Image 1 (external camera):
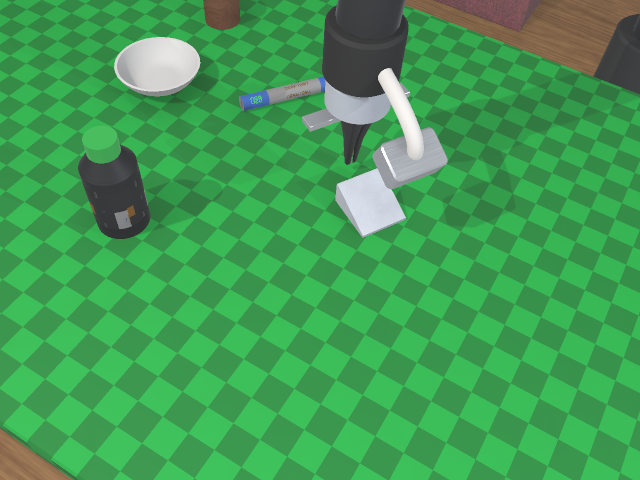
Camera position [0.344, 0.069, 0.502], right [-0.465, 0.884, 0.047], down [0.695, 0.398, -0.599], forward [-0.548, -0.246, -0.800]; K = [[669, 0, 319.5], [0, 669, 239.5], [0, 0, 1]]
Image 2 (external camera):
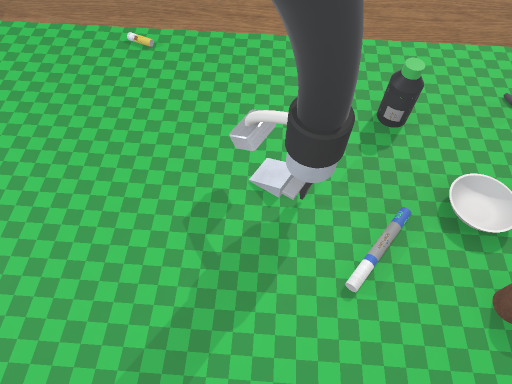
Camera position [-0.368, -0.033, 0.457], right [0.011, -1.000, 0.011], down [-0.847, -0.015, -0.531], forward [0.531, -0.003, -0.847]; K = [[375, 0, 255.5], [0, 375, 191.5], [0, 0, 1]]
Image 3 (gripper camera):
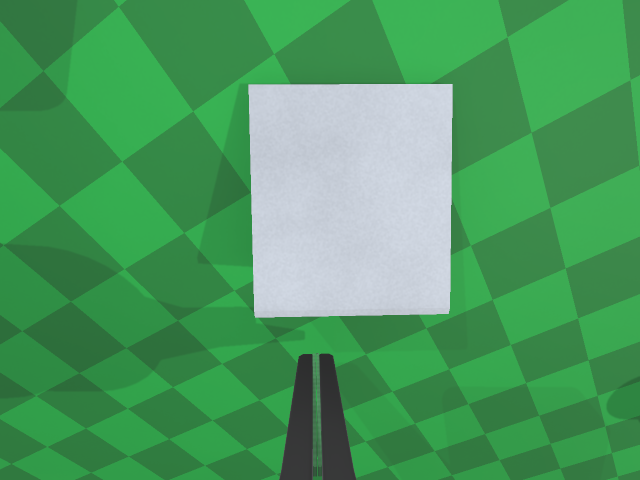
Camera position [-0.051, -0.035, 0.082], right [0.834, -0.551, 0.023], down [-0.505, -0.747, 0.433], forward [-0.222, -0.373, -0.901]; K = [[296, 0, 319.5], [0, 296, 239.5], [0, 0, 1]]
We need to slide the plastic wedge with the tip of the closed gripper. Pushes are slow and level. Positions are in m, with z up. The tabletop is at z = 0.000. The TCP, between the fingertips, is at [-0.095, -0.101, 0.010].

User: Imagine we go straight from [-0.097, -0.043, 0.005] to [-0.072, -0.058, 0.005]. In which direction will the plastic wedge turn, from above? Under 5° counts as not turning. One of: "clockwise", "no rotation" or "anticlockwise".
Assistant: no rotation
